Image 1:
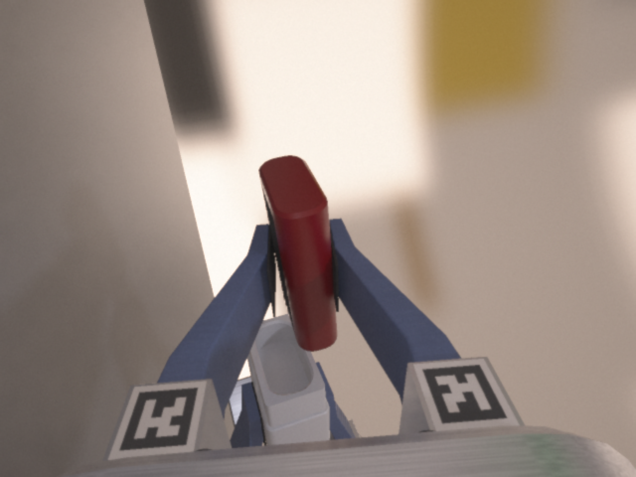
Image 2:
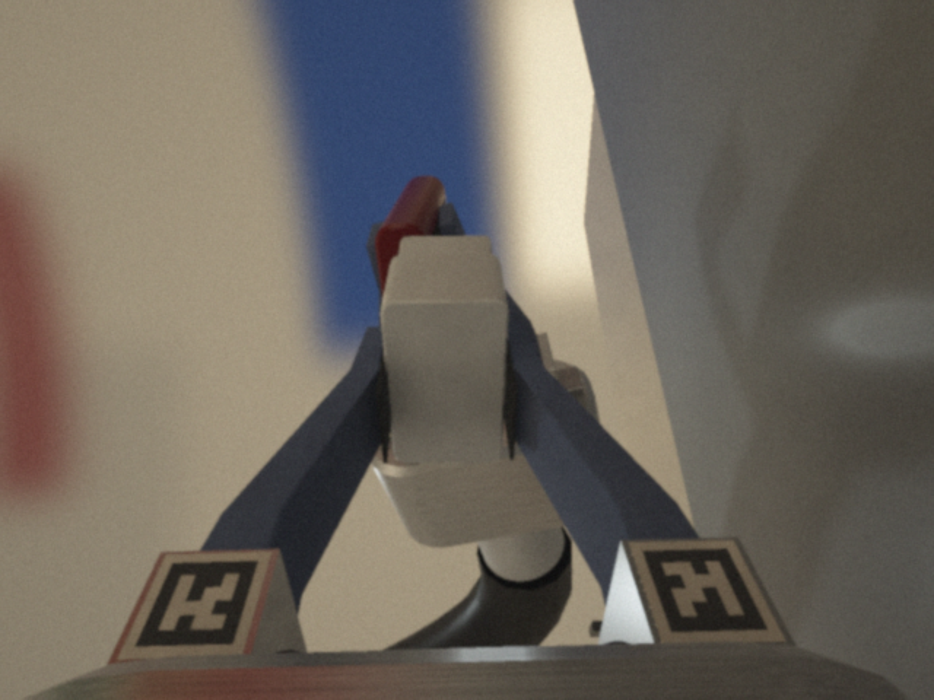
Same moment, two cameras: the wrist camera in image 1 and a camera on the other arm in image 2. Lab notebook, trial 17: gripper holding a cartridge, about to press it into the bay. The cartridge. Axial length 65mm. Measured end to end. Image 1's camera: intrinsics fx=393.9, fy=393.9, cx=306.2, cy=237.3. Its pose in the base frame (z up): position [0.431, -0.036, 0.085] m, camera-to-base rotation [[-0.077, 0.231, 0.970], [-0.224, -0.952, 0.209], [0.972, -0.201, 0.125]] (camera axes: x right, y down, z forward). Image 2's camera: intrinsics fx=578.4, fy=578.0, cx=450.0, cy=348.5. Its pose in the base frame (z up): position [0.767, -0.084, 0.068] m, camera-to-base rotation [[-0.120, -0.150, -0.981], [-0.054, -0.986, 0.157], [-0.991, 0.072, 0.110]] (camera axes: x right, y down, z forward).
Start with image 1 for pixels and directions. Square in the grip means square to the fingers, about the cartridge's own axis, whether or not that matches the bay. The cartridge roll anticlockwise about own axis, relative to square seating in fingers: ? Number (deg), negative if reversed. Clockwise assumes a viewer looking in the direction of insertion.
12

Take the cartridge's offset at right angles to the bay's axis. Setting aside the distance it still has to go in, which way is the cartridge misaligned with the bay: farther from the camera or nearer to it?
Farther

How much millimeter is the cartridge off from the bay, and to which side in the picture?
12.9 mm to the right

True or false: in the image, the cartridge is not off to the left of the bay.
True

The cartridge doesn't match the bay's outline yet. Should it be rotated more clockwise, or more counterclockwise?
It should be rotated more counterclockwise.

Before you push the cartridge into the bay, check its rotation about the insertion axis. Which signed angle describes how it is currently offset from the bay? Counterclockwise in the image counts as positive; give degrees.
-4°

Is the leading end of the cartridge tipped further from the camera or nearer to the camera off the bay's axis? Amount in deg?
5 degrees further

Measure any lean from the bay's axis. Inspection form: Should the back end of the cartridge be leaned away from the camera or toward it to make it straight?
The back end should be leaned 5° away from the camera.

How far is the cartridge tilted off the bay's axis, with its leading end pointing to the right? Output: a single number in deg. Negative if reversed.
3

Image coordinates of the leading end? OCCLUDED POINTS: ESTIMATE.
(309, 316)

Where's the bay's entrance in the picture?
(281, 354)

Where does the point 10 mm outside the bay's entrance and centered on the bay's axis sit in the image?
(279, 338)

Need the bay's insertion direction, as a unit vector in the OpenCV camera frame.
[0.04, 0.82, 0.57]

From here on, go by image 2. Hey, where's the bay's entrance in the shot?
(447, 307)

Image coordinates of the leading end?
(404, 279)

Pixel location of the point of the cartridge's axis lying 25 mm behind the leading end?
(415, 252)

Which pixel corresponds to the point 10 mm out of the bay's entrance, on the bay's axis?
(447, 291)

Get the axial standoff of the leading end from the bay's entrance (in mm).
17.4

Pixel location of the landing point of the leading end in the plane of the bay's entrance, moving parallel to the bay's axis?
(400, 306)

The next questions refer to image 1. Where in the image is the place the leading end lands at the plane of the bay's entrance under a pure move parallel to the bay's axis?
(310, 344)

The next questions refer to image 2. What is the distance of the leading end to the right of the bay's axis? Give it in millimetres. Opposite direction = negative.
-13.4
